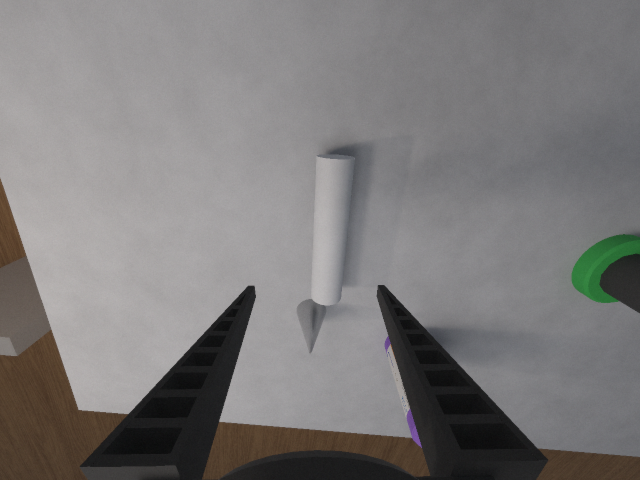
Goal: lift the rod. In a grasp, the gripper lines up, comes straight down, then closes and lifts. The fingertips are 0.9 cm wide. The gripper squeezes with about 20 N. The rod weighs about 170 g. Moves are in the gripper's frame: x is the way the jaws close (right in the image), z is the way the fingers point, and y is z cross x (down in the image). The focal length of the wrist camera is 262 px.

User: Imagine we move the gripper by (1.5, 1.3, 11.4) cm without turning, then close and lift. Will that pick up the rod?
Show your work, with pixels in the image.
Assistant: Open fingertips: (292, 237) and (366, 237)
Their height above the table: 3.2 cm
Way in: clear.
The fingers overlap it by 0.6 cm from their tips.
They meet a corner or a slope.
That's too steep for friction to hold.
Answer: No
